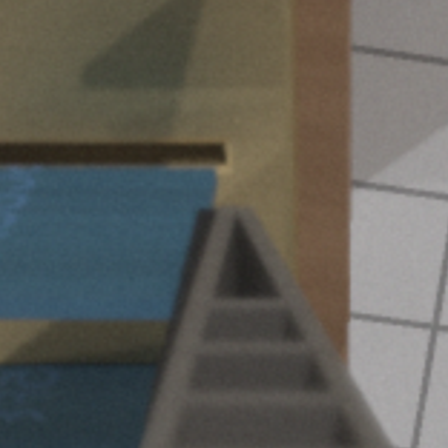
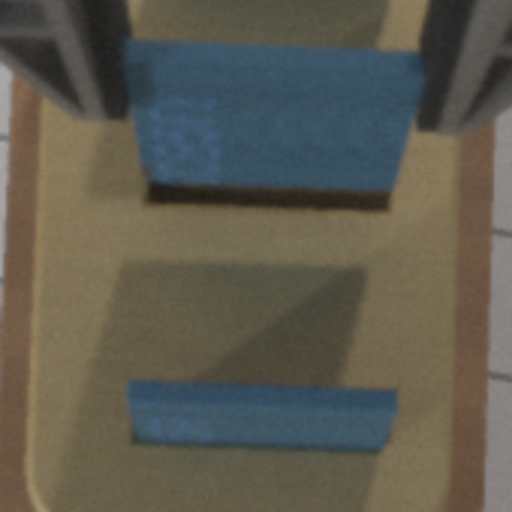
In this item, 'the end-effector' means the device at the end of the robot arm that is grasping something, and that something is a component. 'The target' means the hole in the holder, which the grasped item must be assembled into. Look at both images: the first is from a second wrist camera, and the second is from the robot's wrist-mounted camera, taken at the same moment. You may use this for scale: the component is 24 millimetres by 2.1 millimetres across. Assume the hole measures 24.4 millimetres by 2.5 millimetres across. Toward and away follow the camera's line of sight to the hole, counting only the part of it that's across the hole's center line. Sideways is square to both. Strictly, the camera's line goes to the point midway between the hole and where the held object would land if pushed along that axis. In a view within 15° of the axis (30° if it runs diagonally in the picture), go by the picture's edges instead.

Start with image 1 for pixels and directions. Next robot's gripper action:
It's lined up and straight, so push it straight in.
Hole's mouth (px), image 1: [102, 156]
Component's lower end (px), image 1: [92, 176]
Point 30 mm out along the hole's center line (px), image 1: [53, 269]
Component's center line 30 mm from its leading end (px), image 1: [40, 298]
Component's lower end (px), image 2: [269, 175]
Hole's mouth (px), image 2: [269, 194]
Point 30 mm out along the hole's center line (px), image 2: [273, 91]
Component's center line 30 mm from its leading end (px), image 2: [274, 65]
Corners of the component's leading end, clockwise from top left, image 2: [144, 159], [394, 169], [393, 191], [143, 181]
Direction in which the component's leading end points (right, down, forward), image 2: [-0.01, 0.06, 1.00]
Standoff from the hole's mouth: 6.3 mm
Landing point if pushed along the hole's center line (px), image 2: [268, 194]
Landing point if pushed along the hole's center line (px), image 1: [101, 156]
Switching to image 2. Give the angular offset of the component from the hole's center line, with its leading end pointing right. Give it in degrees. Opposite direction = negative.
0
